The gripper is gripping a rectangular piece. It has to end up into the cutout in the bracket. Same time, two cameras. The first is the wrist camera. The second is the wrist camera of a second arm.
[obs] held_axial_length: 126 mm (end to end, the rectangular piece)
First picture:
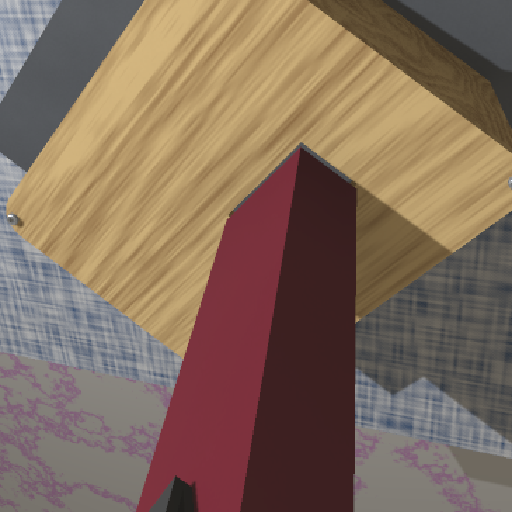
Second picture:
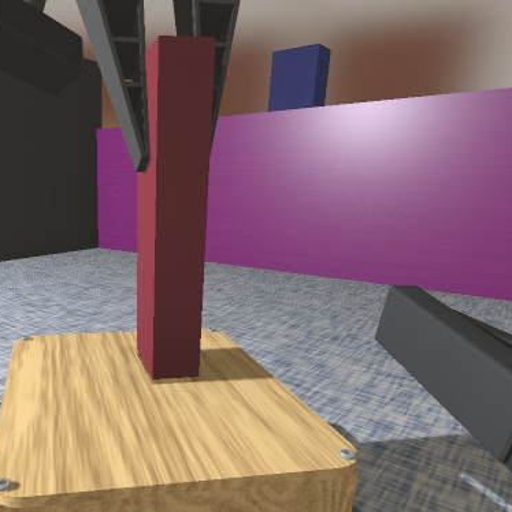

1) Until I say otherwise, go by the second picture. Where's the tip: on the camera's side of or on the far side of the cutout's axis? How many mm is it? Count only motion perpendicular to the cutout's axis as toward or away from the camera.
0.0 mm
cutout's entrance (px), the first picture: (289, 200)
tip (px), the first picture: (288, 205)
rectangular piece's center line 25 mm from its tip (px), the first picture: (277, 268)
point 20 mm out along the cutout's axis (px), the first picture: (281, 248)
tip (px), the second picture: (165, 361)
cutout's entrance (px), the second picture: (165, 366)
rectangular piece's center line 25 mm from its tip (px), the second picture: (166, 309)
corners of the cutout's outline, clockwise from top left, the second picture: (136, 353), (176, 351), (199, 381), (152, 384)
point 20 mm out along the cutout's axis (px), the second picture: (166, 324)
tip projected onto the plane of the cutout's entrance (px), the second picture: (165, 366)
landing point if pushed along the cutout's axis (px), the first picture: (289, 200)
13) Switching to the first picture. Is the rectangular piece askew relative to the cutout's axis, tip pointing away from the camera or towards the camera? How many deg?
0°
